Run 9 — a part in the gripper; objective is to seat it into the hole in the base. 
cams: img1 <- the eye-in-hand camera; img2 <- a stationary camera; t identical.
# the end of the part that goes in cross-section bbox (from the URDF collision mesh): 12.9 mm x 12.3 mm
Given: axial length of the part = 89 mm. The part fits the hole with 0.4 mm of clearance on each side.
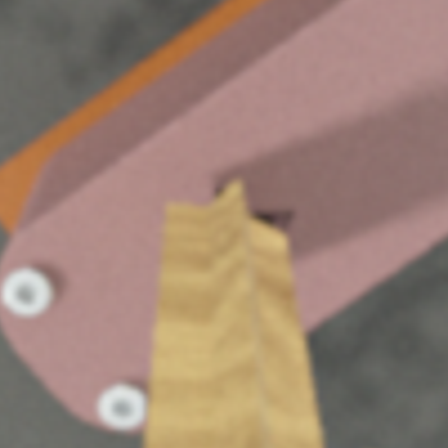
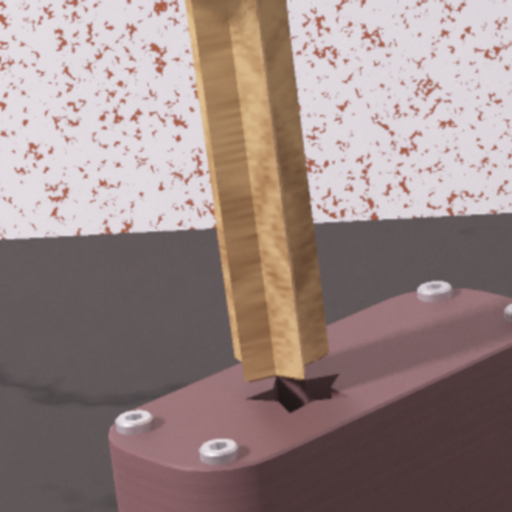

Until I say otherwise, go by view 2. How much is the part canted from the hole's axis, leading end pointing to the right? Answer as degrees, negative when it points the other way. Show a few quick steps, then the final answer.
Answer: Leading end at (280, 366)
30 mm back along its center line: (252, 156)
If it were straight, that would be at (257, 151)
The difference has a component of 5.3 px to the left
At about 7.77 px/mm, that's 5.3 / 7.77 = 0.7 mm
Its rear end leans asin(0.7 / 30) = 1° that way, so its leading end points to the right
So: 1
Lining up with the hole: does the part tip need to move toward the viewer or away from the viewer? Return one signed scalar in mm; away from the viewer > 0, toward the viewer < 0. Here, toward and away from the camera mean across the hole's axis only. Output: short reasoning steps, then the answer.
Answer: View 2: leading end at (280, 366), hole at (300, 391)
View 1: leading end at (220, 235), hole at (238, 249)
Let g be the gap along the axis, d the offset away from view 2's camera, and s the offset to the right in view 2
s ≈ -2.3 mm
In view 2 it looks 3.6 mm out along the axis: 0.93 g + 0.37 d = 3.6
In view 1 it looks -1.7 mm out along the axis: 0.29 g - 0.92 d + 0.27 s = -1.7
Solving: g = 3.0 mm, d = 2.1 mm
So: -2.1
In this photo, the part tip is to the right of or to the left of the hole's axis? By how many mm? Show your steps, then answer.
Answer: Leading end at (280, 366), hole at (300, 391)
Gap along the axis ≈ 3.0 mm
Pushed straight in, it lands at (282, 387)
Its miss has a component of 16.9 px to the left
Scale that way ≈ 7.46 px/mm
Offset = 16.9 / 7.46 = 2.3 mm
So: 2.3 mm left
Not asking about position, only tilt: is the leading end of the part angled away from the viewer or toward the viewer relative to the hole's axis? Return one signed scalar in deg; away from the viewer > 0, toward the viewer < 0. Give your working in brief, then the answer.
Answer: If it were straight, the part would be seen about 69° from end-on
It's seen about 65° from end-on
Its rear end leans 69 - 65 = 4° toward the viewer, so its leading end points away from the viewer
So: 4
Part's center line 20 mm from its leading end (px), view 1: (223, 310)
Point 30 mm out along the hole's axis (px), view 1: (257, 348)
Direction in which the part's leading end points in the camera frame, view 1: [-0.08, -0.40, 0.92]
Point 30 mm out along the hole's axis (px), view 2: (277, 176)
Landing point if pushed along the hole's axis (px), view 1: (219, 227)
